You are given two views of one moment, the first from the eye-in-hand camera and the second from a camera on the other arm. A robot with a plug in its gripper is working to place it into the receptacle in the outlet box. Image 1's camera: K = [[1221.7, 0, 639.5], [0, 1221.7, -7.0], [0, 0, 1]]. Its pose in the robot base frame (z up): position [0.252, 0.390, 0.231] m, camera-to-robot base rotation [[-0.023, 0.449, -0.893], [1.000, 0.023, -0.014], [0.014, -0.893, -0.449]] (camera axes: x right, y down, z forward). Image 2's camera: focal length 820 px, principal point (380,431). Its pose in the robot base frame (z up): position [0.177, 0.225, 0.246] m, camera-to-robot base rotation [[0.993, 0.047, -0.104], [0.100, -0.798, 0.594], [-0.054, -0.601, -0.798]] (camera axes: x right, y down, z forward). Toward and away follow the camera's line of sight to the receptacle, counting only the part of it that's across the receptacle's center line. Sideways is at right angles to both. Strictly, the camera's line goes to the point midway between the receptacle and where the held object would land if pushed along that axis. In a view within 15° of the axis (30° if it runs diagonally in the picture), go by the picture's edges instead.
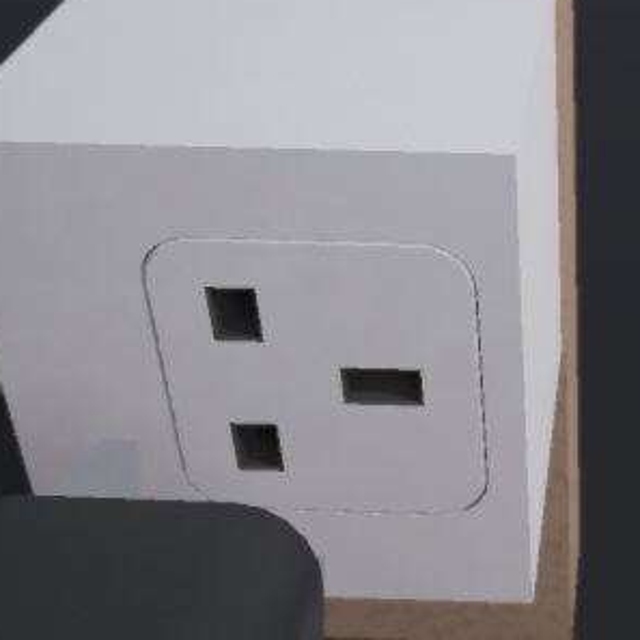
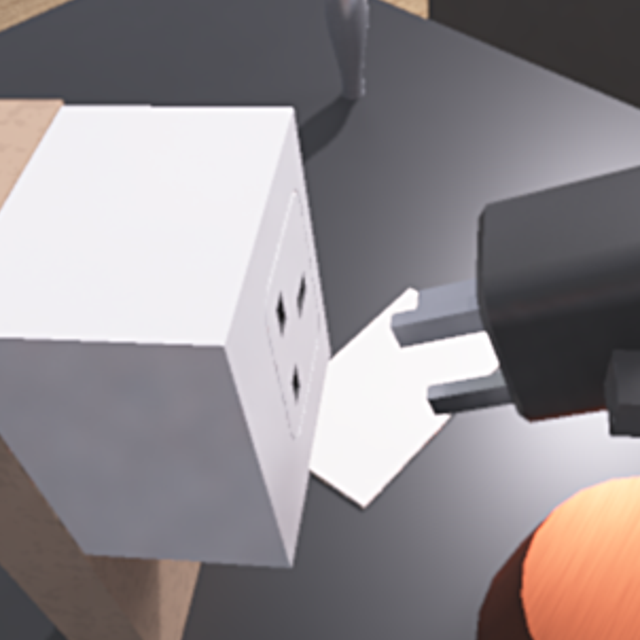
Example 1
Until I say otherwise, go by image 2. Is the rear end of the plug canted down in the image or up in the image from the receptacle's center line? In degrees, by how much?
12.9 degrees up

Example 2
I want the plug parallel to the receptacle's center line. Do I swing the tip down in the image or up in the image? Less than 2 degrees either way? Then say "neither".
Up

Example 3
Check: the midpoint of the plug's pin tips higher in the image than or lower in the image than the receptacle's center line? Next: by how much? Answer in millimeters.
2 mm lower

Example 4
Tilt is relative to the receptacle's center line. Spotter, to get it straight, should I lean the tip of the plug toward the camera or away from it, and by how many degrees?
Toward the camera, 12.9°

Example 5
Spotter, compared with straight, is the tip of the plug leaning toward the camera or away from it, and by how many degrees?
Away from the camera, 12.9°

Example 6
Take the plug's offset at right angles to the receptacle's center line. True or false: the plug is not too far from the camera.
True

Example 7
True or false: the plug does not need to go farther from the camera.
False

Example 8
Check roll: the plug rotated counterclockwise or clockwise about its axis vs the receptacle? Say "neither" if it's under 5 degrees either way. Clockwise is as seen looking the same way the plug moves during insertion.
neither

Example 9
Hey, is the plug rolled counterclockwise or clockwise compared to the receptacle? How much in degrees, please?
0.9 degrees clockwise
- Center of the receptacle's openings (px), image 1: (322,385)
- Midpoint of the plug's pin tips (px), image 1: (216,566)
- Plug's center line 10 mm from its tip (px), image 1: (180,629)
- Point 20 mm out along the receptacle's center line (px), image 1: (275,519)
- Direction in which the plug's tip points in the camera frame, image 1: [0.01, -0.15, 0.99]
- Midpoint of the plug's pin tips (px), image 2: (415,335)
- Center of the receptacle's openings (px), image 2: (296,319)
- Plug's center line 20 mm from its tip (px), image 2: (507,316)
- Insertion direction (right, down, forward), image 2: [-0.99, -0.05, 0.10]
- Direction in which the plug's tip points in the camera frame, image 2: [-0.93, 0.15, 0.34]
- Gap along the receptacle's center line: 27 mm
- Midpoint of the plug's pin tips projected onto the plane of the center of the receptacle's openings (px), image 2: (292,330)
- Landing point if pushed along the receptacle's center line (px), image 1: (287,379)
